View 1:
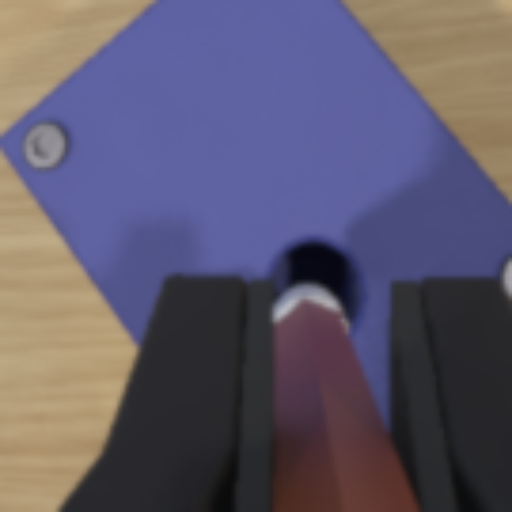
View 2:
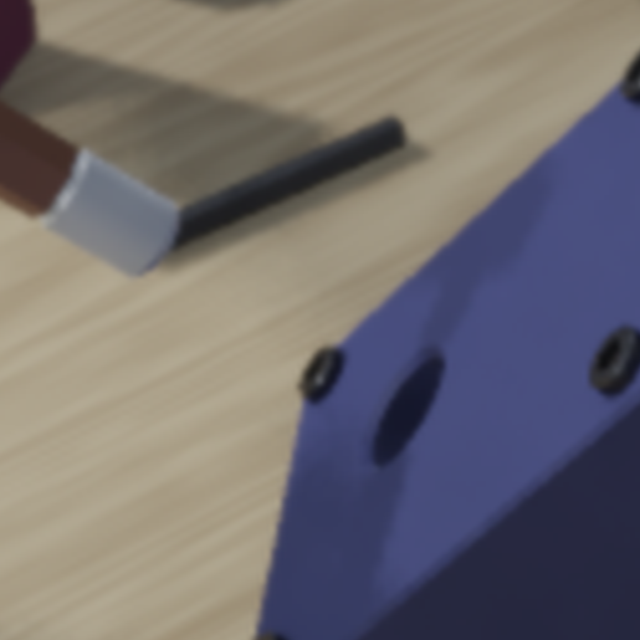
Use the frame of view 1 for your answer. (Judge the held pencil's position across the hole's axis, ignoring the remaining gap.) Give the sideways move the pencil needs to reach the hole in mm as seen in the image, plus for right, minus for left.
+1.6 mm
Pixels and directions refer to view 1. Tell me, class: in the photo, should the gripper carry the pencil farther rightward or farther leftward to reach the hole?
It should carry it farther rightward.
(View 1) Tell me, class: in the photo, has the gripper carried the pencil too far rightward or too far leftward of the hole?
It has carried it too far leftward.
